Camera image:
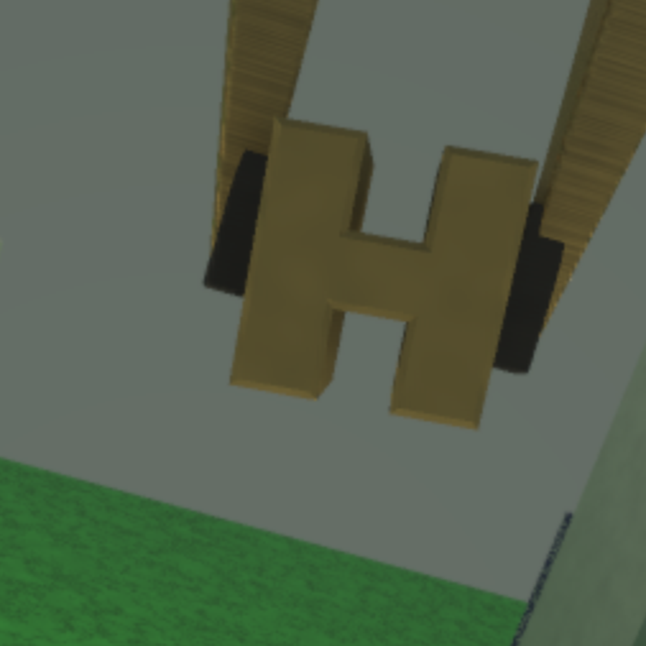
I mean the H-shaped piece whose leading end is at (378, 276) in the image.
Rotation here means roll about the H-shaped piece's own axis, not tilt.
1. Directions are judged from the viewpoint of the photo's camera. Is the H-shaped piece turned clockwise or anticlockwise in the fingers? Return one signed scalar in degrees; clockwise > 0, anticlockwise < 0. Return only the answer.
-6
